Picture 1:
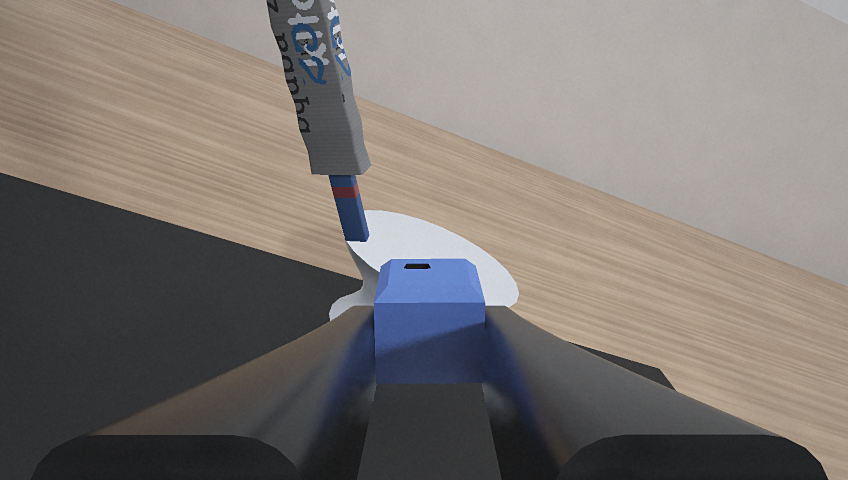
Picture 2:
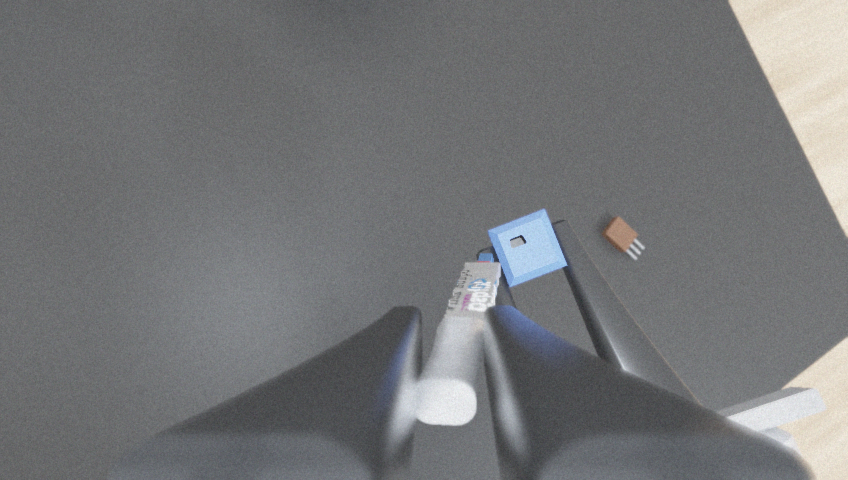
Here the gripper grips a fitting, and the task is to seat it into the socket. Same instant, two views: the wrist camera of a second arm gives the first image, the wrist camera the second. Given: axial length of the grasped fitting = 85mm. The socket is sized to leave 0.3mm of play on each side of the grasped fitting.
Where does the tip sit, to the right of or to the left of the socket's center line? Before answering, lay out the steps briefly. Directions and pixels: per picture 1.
Tip at (358, 238), socket at (417, 266)
Gap along the axis ≈ 5.4 mm
Pushed straight in, it lands at (359, 268)
Its miss has a component of 57.9 px to the left
Scale that way ≈ 5.79 px/mm
Offset = 57.9 / 5.79 = 10.0 mm
Answer: left
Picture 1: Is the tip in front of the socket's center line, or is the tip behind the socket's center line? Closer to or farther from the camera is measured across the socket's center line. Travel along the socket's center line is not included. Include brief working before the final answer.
Tip at (358, 238), socket at (417, 266)
Gap along the axis ≈ 5.4 mm
Pushed straight in, it lands at (359, 268)
Its miss has a component of 1.2 px toward the viewer
Scale that way ≈ 1.92 px/mm
Offset = 1.2 / 1.92 = 0.6 mm
Answer: in front
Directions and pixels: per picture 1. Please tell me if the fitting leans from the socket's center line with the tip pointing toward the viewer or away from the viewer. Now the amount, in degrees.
13 deg away
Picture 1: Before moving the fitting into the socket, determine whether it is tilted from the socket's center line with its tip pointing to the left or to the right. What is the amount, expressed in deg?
10 deg right
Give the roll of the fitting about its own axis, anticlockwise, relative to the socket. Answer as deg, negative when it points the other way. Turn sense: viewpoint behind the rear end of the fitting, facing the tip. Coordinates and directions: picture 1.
-21
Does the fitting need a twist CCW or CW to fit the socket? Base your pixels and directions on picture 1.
It needs a 21° twist CCW.
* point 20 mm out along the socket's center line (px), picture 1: (416, 151)
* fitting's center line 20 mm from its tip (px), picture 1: (330, 127)
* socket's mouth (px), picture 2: (517, 241)
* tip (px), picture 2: (486, 257)
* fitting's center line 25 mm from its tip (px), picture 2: (478, 283)
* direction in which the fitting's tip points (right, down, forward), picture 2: [0.17, -0.22, 0.96]
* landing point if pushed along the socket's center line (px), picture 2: (486, 257)
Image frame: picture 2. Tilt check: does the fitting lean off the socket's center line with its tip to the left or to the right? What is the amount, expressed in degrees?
4 deg right
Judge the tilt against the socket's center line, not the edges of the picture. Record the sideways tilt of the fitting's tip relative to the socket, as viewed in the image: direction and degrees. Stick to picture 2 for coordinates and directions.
Right, 4°
